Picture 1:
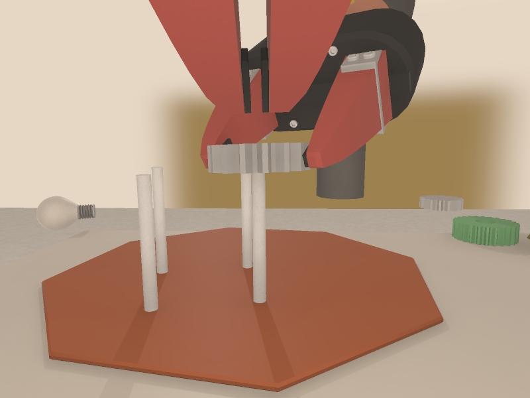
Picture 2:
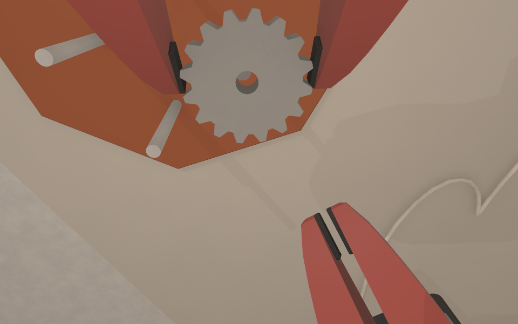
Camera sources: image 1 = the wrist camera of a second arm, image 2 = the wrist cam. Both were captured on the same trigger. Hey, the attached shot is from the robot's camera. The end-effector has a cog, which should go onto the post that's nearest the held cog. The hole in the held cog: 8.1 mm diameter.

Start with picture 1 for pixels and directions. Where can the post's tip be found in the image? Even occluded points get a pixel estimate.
(258, 172)
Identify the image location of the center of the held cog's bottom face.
(259, 170)
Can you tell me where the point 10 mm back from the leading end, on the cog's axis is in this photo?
(259, 148)
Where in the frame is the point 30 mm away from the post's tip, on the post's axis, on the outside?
(257, 106)
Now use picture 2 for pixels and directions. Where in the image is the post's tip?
(242, 72)
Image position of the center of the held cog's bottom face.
(246, 75)
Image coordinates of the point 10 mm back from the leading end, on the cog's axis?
(247, 81)
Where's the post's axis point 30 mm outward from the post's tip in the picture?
(246, 95)
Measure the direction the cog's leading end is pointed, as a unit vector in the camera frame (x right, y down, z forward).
[-0.03, -0.47, 0.88]
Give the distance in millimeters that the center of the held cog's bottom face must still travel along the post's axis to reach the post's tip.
1.0 mm
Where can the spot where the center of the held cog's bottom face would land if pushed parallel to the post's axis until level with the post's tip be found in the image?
(246, 74)
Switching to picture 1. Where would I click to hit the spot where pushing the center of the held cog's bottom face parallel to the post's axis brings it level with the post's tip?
(259, 172)
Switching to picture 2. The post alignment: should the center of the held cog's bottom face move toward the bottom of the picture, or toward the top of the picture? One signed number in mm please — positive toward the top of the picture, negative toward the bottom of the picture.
0.9
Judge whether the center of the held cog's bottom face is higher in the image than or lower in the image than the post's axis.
Lower
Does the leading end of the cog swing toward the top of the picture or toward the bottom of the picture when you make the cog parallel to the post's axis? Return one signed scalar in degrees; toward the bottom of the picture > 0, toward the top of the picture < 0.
-1
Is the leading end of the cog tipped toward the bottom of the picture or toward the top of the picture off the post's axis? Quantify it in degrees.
Down, 1 deg
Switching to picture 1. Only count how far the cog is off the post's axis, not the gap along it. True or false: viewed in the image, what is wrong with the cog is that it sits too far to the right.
True
